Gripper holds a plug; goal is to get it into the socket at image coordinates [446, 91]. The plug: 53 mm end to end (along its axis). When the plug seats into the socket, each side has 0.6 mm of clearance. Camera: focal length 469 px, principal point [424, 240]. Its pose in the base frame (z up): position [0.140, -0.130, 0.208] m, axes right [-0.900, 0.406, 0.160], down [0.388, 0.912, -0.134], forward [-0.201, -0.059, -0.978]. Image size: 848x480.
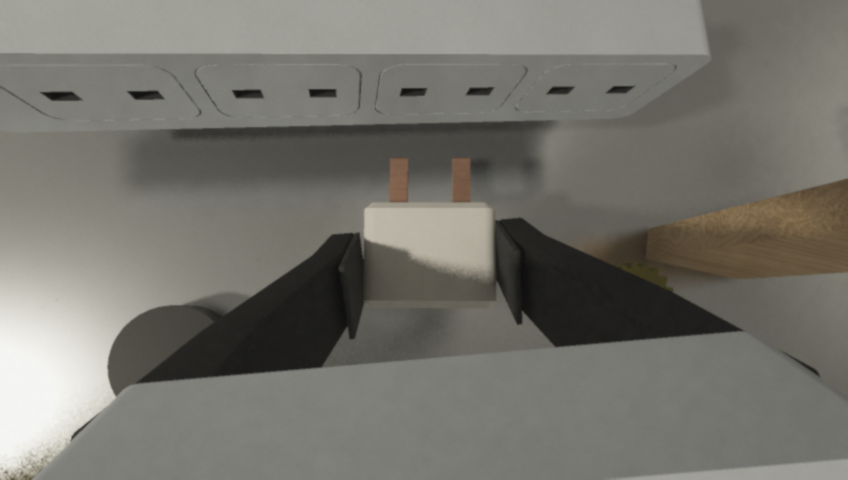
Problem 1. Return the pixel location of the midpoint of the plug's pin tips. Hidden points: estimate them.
[430, 158]
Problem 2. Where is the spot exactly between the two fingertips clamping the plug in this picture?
[429, 256]
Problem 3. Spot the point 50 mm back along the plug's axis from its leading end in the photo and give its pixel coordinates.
[429, 299]
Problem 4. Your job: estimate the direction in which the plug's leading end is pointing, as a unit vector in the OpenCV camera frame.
[0.00, -0.99, 0.14]
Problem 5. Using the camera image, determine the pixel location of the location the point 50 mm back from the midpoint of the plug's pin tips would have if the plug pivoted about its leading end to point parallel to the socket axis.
[442, 299]
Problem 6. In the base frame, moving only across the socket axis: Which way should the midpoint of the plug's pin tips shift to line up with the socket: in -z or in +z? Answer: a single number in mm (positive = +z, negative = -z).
19.7
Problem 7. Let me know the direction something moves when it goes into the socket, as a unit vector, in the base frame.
[-0.33, -0.94, 0.00]
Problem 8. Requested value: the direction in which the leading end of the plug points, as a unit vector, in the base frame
[-0.42, -0.91, 0.00]
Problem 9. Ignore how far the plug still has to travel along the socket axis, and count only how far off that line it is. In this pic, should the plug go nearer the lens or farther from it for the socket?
Nearer
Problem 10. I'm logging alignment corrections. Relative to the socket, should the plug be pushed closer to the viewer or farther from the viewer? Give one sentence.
It should be pushed closer to the viewer.
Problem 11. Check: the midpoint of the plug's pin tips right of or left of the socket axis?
Left
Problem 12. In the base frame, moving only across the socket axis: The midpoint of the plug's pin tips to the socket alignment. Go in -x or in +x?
-x
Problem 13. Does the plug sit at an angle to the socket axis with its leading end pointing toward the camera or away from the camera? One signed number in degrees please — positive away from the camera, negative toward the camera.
1
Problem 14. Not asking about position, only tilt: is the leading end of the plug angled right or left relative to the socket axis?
Right
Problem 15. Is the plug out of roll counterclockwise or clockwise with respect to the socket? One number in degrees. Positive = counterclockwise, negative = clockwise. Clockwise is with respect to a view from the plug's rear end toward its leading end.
10
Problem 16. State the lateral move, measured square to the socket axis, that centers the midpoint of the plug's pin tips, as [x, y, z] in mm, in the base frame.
[-3.3, 1.2, 19.7]
